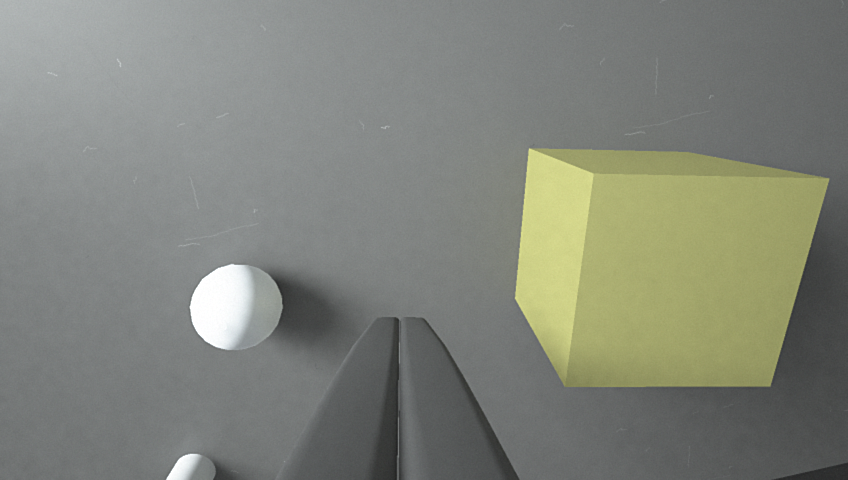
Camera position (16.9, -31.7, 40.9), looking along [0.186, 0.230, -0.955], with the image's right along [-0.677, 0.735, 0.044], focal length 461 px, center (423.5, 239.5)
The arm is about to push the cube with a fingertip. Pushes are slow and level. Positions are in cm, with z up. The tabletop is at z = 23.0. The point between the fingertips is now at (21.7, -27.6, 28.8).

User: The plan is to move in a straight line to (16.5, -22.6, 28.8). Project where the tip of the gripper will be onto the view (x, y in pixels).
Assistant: (643, 307)

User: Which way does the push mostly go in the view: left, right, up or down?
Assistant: right

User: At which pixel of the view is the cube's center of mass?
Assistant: (634, 252)

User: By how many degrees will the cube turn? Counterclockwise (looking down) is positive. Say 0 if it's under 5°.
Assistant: 11

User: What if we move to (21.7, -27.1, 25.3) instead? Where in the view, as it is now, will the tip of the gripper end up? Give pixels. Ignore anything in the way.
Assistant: (409, 287)

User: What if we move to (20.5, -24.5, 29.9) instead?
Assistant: (508, 381)

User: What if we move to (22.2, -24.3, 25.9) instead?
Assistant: (456, 351)

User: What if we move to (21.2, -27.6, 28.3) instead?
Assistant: (411, 305)

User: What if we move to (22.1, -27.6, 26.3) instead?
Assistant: (391, 300)

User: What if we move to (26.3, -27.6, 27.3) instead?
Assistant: (308, 397)

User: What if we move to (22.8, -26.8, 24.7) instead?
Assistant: (395, 309)
